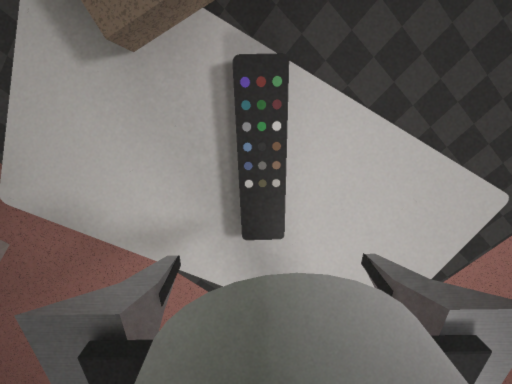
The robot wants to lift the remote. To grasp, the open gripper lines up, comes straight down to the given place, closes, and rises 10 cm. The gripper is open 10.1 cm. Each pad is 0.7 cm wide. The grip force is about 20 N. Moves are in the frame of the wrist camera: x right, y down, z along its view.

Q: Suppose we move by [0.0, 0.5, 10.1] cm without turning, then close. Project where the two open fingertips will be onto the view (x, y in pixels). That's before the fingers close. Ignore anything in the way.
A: [214, 233] and [313, 232]

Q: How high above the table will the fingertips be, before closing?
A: 0.5 cm

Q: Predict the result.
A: It's held firmly, and lifts cleanly.

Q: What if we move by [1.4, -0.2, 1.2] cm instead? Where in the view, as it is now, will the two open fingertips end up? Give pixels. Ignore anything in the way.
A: [209, 250] and [374, 248]

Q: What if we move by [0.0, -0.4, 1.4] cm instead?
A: [188, 246] and [350, 244]
